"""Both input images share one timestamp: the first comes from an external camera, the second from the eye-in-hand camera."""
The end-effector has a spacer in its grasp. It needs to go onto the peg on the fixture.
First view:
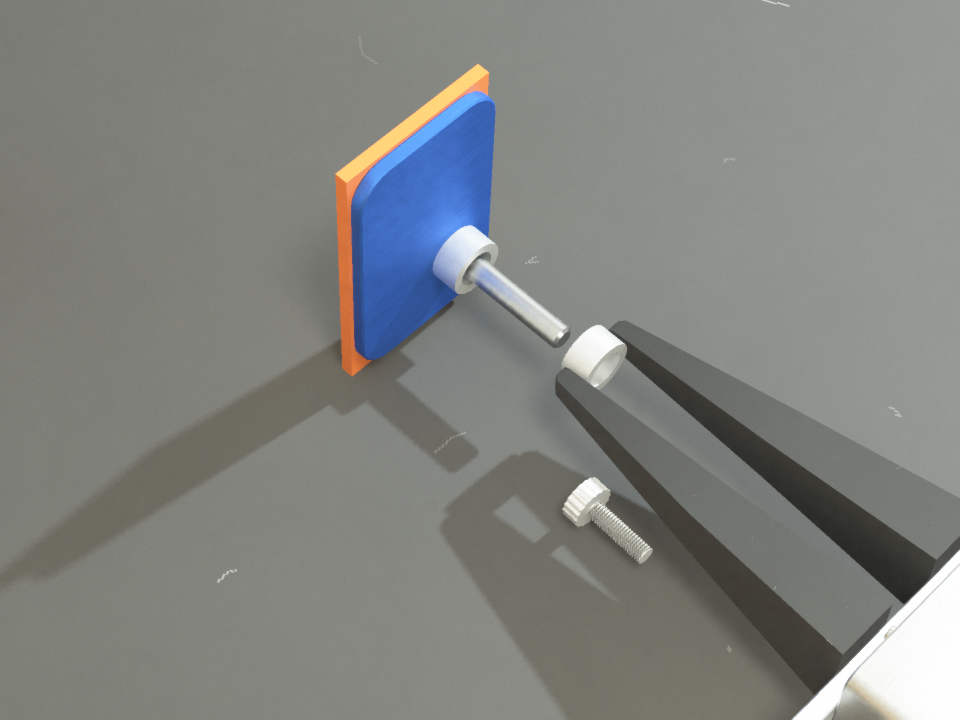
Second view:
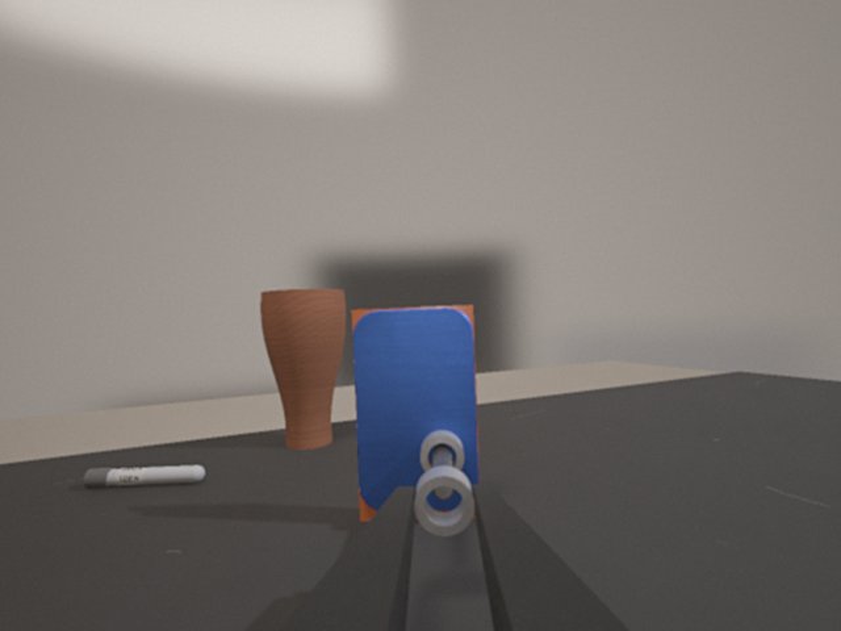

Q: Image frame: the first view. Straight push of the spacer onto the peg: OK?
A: Yes. It's lined up and straight, so push it straight on.
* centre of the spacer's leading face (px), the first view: (581, 350)
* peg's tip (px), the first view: (563, 339)
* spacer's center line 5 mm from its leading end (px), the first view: (593, 360)
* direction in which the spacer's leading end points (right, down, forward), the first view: [-0.72, -0.60, 0.36]
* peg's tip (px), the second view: (443, 490)
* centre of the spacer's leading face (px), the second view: (443, 493)
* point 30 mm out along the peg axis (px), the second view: (445, 531)
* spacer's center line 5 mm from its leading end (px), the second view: (444, 500)
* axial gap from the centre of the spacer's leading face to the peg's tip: 6.8 mm
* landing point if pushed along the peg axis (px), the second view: (443, 486)
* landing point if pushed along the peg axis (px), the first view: (564, 336)
